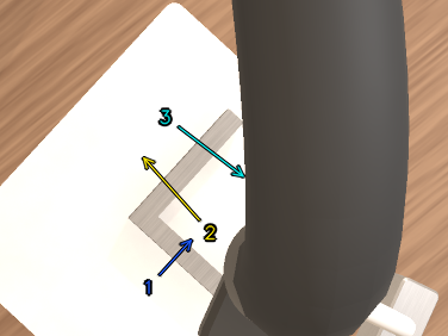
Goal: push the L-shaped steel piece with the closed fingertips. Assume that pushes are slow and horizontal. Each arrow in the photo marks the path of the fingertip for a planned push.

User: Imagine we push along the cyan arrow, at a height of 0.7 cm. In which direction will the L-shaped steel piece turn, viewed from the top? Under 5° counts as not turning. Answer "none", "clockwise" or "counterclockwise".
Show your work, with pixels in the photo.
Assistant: The push goes from [178, 127] to [243, 176].
In the photo, it goes mostly right.
The center of mass is at [186, 206].
The push's line passes above the center of mass.
Pushing right, above the center of mass, turns it clockwise.
Answer: clockwise
